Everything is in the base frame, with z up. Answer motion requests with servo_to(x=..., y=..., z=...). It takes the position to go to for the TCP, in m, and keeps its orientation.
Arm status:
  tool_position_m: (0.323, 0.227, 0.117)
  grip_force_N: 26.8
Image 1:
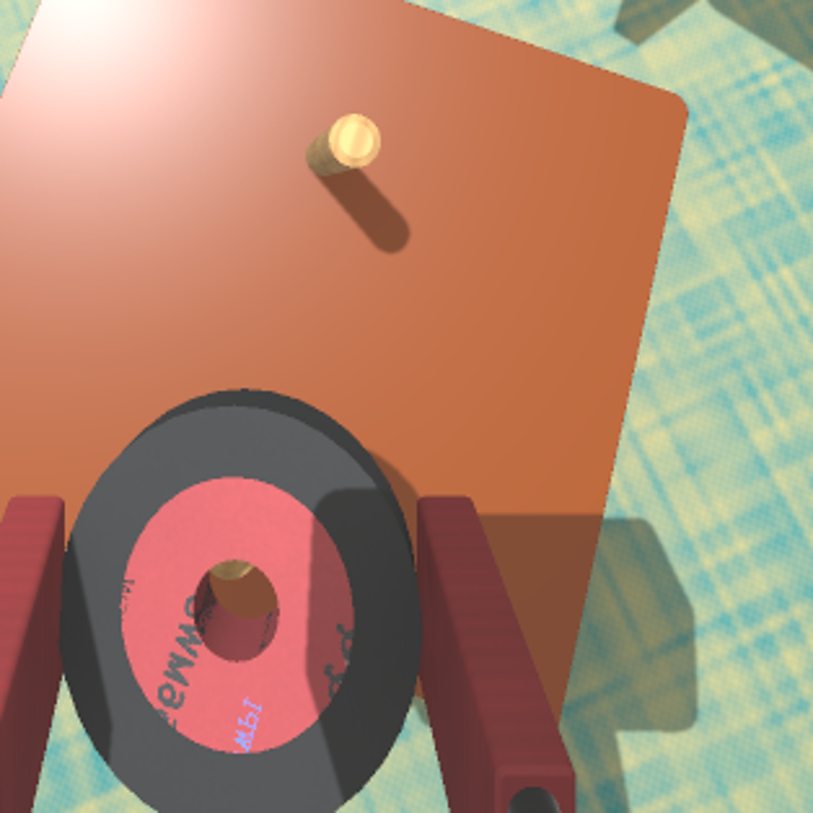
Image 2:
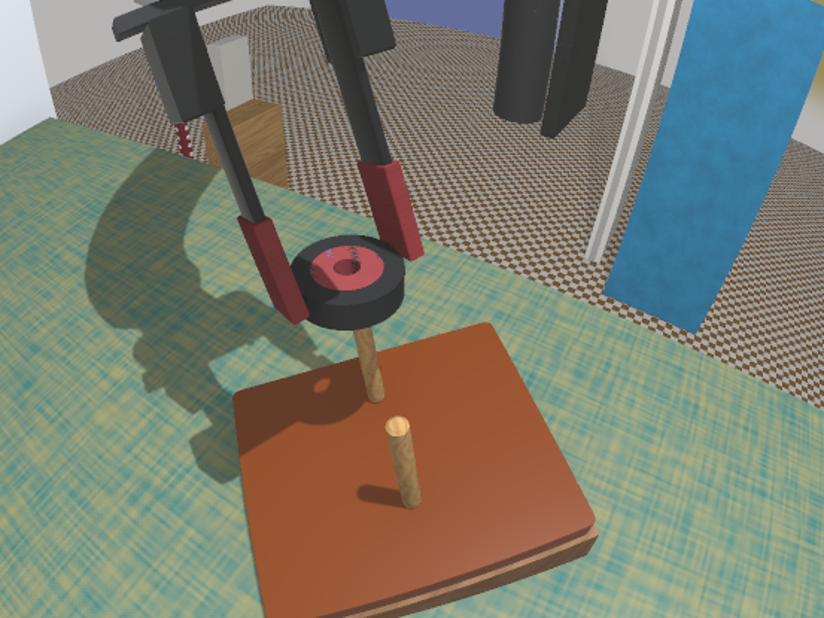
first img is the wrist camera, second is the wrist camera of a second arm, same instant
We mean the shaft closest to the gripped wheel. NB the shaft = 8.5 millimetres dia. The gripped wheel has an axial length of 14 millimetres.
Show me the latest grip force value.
26.8 N

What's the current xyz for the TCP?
(0.323, 0.227, 0.117)
